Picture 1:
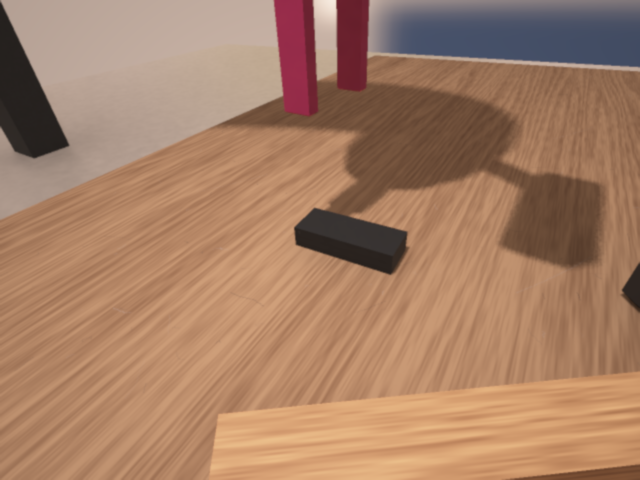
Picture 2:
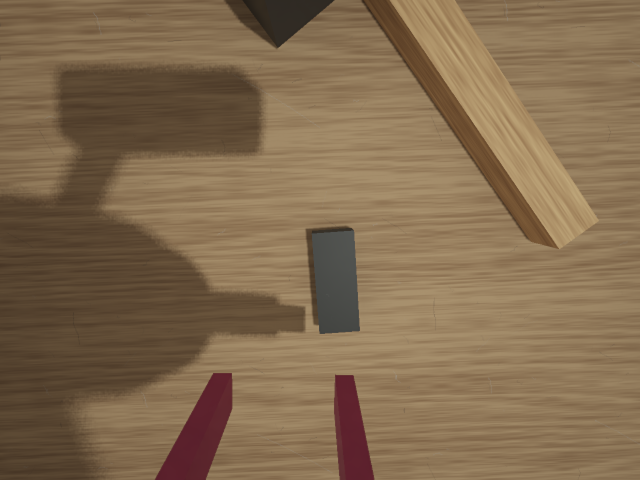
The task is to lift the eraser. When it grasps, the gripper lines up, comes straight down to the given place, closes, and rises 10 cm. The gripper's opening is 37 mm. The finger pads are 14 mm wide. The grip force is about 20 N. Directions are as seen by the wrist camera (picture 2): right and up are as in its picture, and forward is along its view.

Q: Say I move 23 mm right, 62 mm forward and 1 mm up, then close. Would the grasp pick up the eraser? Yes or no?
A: No

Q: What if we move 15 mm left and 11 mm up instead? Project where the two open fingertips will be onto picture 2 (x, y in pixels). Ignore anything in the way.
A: [191, 360] and [292, 362]

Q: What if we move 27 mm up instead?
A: [232, 316] and [334, 318]

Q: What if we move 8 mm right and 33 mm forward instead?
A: [268, 359] and [348, 360]

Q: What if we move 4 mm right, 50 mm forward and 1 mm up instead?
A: [265, 344] and [338, 346]
